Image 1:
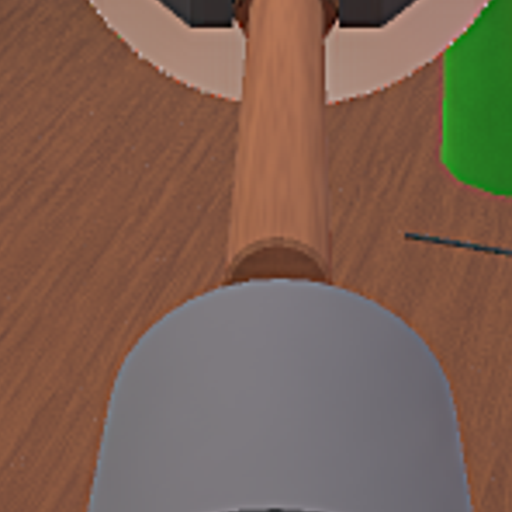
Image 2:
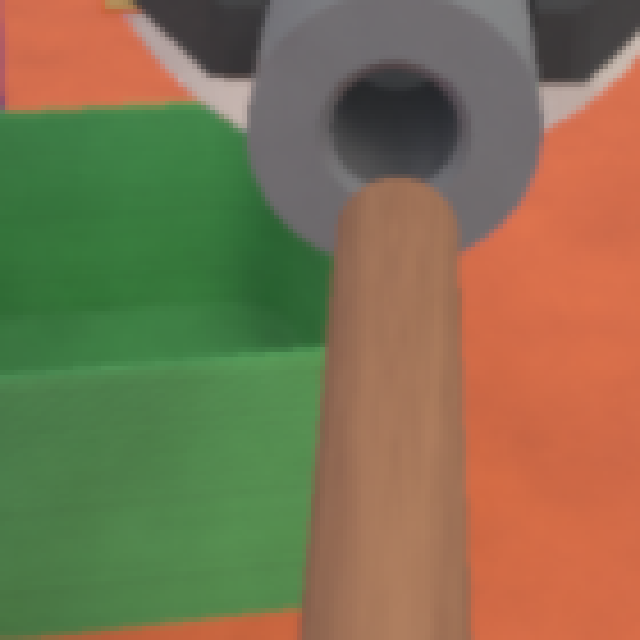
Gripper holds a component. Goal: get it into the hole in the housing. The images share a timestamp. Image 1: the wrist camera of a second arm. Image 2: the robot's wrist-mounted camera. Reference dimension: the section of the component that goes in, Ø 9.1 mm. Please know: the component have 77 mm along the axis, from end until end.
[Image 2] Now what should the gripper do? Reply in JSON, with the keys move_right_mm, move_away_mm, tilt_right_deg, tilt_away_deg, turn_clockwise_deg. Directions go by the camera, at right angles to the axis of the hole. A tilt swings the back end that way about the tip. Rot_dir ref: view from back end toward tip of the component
{"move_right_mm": -0.5, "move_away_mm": 0.6, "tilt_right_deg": 0, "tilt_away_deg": 0, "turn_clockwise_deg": 0}
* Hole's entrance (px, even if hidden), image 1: [281, 432]
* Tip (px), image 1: [278, 289]
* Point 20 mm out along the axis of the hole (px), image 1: [283, 294]
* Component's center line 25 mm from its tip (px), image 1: [281, 161]
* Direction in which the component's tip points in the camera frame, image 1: [-0.04, 0.47, -0.88]
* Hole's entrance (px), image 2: [394, 134]
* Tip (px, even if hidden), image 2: [397, 231]
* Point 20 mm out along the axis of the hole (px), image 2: [391, 239]
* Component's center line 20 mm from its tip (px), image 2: [393, 360]
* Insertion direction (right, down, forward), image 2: [0.04, -0.49, 0.87]
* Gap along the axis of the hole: 20 mm
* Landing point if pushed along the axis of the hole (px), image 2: [400, 128]
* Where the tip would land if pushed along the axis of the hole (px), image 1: [274, 425]
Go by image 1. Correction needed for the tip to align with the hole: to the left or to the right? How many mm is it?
0 mm
